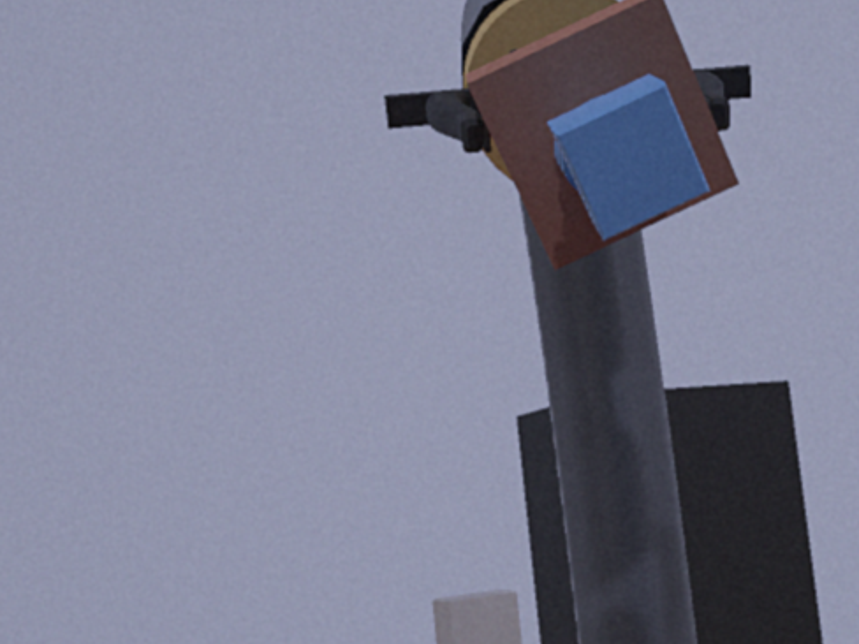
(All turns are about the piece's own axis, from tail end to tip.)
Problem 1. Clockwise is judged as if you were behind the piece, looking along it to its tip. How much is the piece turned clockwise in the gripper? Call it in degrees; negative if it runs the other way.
20
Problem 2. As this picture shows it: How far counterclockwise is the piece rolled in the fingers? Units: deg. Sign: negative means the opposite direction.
20
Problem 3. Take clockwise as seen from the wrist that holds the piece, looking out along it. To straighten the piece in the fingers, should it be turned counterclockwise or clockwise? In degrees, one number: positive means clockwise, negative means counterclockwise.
-20
